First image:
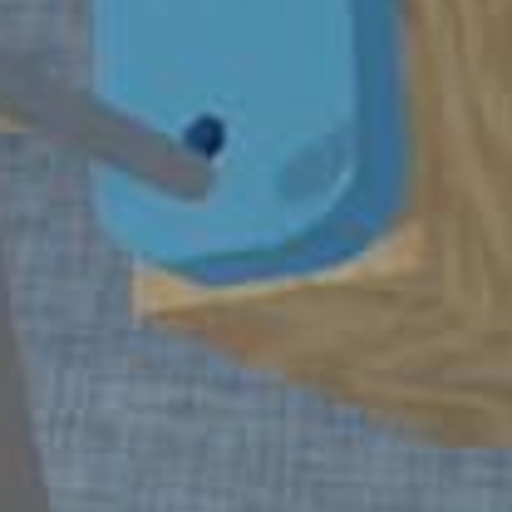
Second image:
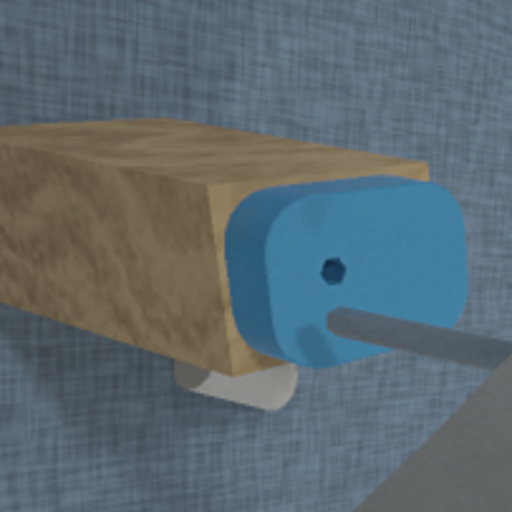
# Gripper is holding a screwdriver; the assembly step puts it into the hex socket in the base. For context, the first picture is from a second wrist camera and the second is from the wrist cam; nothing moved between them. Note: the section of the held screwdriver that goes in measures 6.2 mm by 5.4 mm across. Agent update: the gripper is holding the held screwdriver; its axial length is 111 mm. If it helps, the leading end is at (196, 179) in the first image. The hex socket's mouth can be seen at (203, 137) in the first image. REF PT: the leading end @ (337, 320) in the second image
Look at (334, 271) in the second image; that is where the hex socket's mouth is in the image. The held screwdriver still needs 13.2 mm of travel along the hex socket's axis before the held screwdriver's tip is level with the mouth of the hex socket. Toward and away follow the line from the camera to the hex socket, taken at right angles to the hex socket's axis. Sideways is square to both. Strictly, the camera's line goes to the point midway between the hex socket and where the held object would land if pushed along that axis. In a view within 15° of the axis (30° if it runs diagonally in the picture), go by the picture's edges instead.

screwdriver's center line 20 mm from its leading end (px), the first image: (98, 132)
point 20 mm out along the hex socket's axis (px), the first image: (119, 88)
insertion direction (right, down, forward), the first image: [0.49, 0.32, 0.81]
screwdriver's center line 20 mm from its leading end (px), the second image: (405, 335)
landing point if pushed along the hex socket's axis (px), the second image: (294, 309)
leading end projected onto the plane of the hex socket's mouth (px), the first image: (249, 209)
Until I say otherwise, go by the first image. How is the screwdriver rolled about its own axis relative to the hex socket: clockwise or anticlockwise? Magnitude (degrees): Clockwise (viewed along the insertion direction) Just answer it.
16° anticlockwise
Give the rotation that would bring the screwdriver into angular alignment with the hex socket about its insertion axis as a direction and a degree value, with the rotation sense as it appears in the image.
clockwise 16 deg
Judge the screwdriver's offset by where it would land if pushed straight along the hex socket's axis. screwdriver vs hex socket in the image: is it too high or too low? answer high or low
low
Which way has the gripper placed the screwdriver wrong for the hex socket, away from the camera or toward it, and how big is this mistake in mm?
Toward the camera, 11 mm.
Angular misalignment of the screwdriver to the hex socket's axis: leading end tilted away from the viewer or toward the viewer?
toward
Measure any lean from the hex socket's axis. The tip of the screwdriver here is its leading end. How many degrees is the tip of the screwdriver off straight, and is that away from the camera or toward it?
2°, toward the camera
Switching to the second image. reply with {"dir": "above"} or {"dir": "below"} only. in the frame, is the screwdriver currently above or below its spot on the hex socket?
{"dir": "below"}
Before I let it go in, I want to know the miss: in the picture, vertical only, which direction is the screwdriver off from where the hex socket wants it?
Down
